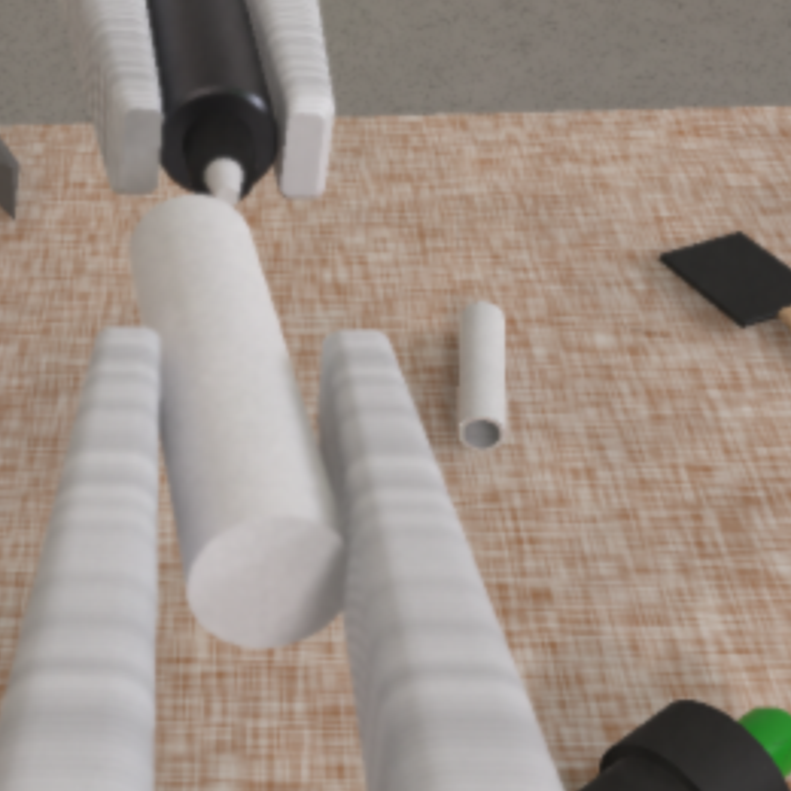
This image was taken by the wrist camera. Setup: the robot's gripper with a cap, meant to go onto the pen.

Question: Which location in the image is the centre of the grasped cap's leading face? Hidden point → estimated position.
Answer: (190, 248)
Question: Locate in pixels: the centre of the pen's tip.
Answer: (227, 197)
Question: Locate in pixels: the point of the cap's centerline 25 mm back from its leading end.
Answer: (223, 384)
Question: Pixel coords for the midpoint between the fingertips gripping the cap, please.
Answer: (239, 381)
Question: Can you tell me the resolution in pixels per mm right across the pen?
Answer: 9.2
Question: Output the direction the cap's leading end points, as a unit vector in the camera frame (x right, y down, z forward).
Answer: [-0.10, -0.47, 0.88]
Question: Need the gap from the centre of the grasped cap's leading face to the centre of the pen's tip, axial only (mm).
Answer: 10.9
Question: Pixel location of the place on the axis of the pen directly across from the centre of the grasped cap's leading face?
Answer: (235, 246)
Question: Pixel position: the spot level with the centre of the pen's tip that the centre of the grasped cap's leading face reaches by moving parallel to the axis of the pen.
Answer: (184, 199)
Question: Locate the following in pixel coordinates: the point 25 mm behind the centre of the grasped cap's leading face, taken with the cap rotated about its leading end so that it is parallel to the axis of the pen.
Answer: (206, 385)
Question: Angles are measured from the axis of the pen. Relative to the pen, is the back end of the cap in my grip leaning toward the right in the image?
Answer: Yes
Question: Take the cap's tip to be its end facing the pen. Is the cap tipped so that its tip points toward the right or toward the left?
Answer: Its tip points toward the left.
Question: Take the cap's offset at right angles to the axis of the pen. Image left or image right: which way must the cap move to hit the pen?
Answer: Image right
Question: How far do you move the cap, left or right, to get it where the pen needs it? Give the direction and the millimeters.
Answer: 4.7 mm right
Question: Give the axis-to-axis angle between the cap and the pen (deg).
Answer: 3
